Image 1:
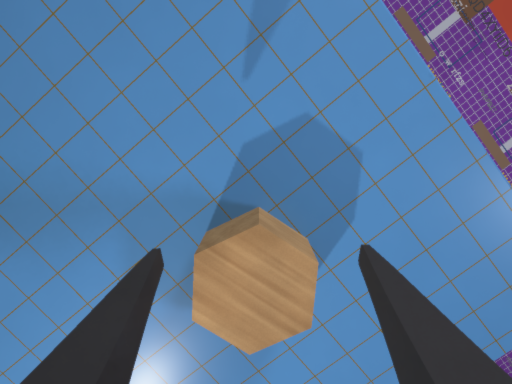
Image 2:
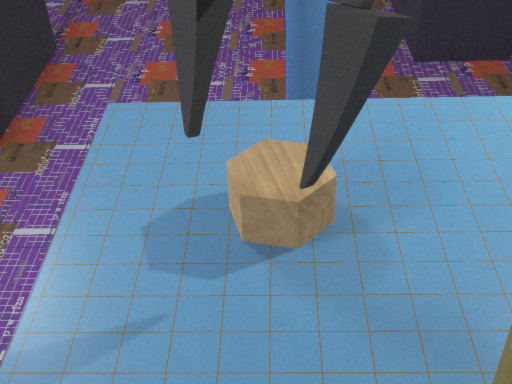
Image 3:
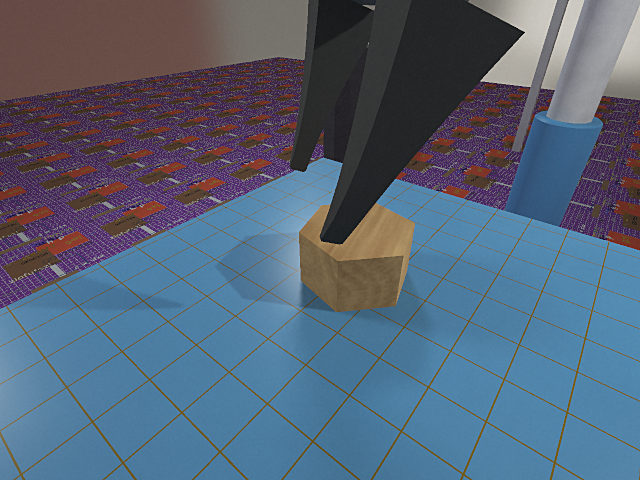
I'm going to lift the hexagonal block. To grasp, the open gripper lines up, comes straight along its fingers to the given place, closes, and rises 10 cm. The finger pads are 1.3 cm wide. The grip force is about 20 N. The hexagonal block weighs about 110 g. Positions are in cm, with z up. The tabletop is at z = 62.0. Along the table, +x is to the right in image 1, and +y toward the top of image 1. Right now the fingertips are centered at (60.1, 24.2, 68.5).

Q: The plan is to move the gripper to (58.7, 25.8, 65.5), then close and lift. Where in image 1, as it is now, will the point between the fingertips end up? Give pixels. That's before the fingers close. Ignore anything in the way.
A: (236, 207)

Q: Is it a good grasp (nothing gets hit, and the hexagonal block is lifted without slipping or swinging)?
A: No.
